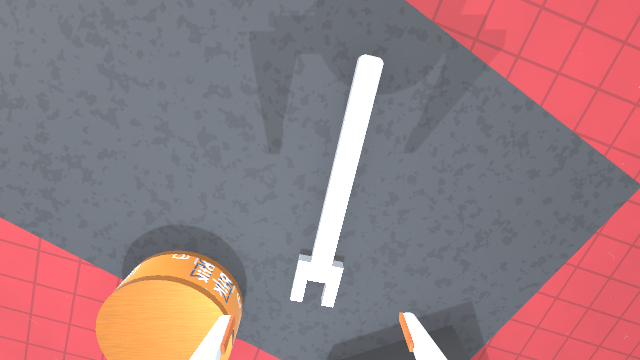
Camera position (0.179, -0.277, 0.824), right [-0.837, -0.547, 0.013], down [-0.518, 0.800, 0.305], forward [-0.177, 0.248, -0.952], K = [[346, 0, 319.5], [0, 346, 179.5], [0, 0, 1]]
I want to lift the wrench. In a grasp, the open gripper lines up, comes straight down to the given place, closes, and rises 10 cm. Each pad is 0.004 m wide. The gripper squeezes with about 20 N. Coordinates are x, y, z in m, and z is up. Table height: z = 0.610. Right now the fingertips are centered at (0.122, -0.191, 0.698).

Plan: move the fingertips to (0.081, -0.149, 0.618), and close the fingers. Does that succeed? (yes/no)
no

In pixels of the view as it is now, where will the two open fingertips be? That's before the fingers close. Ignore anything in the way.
(282, 308) and (383, 306)
